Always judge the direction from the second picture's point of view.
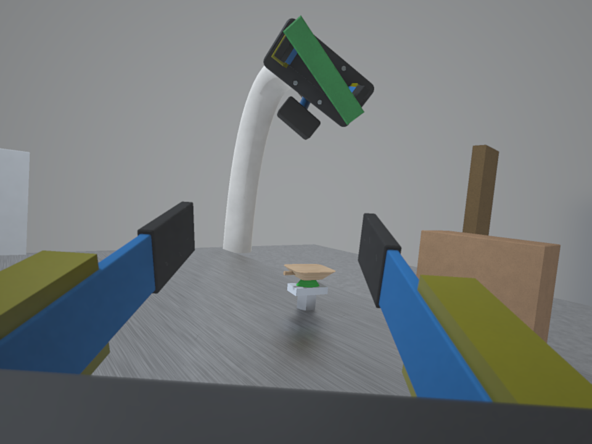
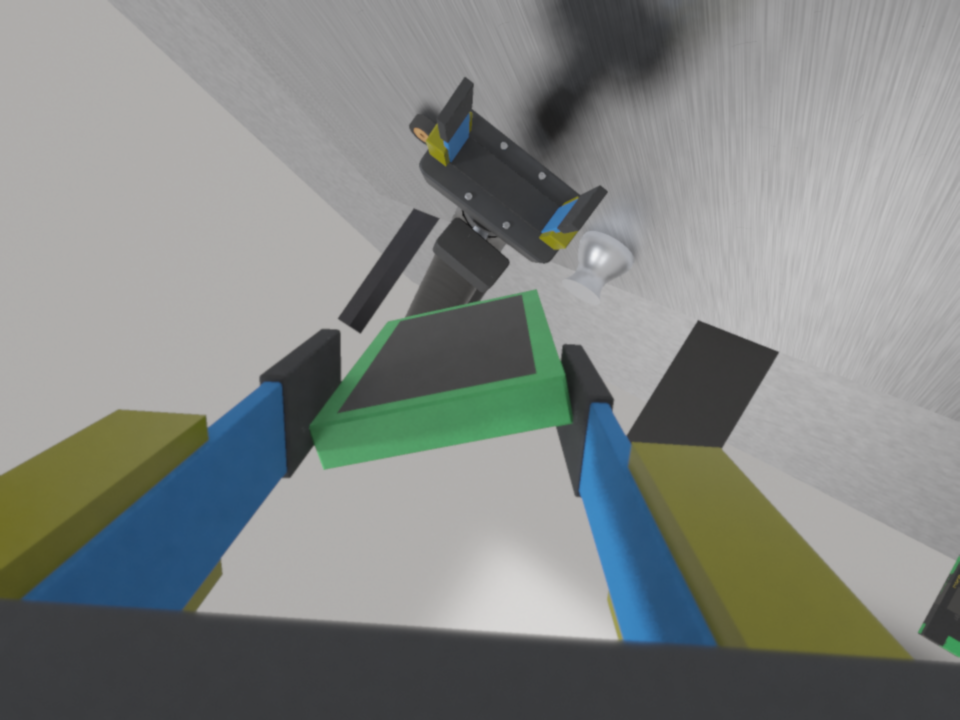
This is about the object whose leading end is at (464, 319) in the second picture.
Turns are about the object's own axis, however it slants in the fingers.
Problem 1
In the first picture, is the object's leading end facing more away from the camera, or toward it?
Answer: toward

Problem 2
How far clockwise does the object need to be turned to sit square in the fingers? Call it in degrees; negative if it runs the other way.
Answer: 16
